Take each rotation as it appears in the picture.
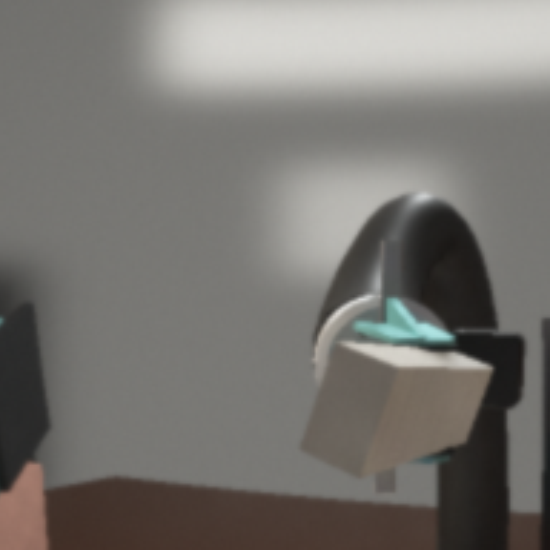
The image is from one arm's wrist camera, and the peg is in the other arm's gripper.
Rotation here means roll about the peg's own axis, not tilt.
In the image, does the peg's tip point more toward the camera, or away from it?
toward

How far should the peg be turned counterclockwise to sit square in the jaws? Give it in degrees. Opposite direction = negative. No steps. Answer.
17
